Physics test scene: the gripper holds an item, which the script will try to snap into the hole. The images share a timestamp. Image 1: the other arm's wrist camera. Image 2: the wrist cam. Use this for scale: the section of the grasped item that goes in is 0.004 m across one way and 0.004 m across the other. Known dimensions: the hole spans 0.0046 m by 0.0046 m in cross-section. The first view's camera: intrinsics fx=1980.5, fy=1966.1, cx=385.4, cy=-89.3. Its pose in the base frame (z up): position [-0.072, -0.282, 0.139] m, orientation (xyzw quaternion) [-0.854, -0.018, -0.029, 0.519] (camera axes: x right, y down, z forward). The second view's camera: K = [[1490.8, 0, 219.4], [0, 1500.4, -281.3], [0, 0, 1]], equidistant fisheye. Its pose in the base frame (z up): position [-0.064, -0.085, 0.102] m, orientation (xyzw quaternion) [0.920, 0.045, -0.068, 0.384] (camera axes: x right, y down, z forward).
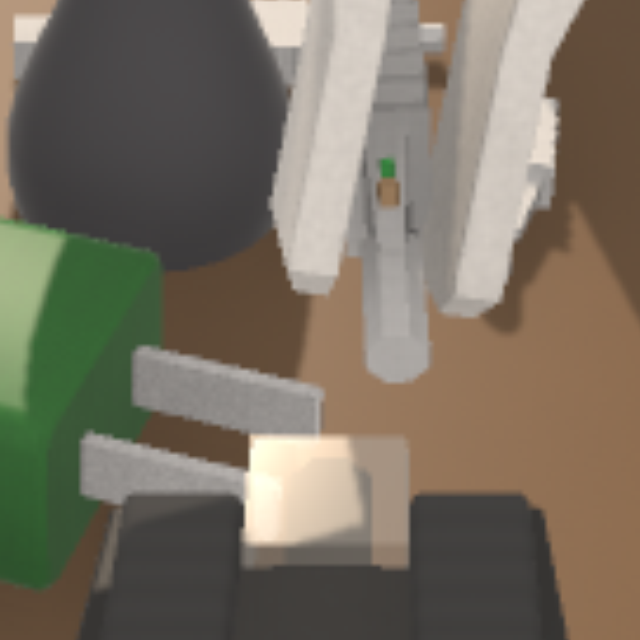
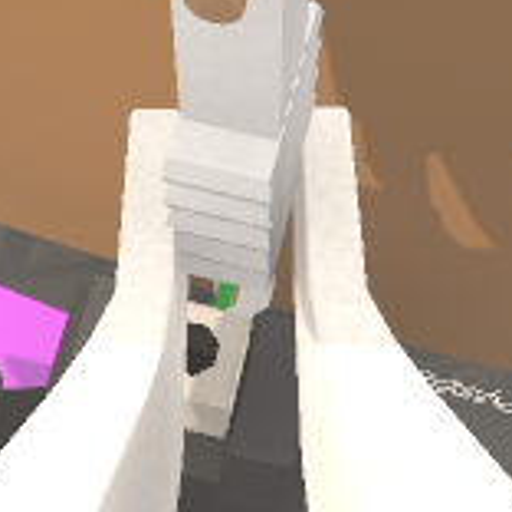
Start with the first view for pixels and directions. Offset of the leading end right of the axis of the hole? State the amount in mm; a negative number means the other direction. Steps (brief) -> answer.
Leading end at [397, 359], hole at [330, 489]
Gap along the axis ≈ 12.1 mm
Pushed straight in, it lands at [399, 500]
Its miss has a component of 68.4 px right
Scale that way ≈ 18.0 px/mm
Offset = 68.4 / 18.0 = 3.8 mm
Answer: 3.8

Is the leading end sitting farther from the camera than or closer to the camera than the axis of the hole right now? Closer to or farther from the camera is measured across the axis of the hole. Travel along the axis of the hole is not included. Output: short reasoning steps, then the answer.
The first view: leading end at [397, 359], hole at [330, 489]
The second view: leading end at [244, 291], hole at [189, 348]
Let g be the gap along the axis, d the offset away from the first view's camera, and s the offset to the right in the first view
s ≈ 3.8 mm
In the first view it looks 7.8 mm out along the axis: 0.69 g - 0.73 d + 0.02 s = 7.8
In the second view it looks 4.4 mm out along the axis: 0.36 g + 0.92 d - 0.17 s = 4.4
Solving: g = 12.0 mm, d = 0.8 mm
Answer: Farther

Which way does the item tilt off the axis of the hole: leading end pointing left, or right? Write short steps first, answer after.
Leading end at [397, 359]
30 mm back along its center line: [380, 81]
If it were straight, that would be at [395, 96]
The difference has a component of 15.6 px left
At about 13.44 px/mm, that's 15.6 / 13.44 = 1.2 mm
Its tail end leans asin(1.2 / 30) = 2° that way, so its leading end points right
Answer: Right

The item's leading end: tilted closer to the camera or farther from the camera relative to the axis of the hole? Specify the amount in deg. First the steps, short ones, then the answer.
Leading end at [397, 359]
30 mm back along its center line: [380, 81]
If it were straight, that would be at [395, 96]
The difference has a component of 14.7 px closer to the camera
At about 11.33 px/mm, that's 14.7 / 11.33 = 1.3 mm
Its tail end leans asin(1.3 / 30) = 2° that way, so its leading end points farther from the camera
Answer: Farther, 2°

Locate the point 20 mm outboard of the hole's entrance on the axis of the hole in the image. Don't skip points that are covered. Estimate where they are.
[338, 268]

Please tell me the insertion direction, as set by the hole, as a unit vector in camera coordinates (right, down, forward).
[0.00, 0.46, -0.89]

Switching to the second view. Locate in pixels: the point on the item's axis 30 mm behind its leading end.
[244, 100]

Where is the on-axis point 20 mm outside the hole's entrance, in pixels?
[193, 246]

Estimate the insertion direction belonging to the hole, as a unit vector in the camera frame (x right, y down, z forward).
[-0.03, 0.71, 0.71]

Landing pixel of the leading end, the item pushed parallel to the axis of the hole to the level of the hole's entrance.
[237, 349]

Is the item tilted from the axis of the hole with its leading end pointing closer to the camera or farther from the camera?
Farther
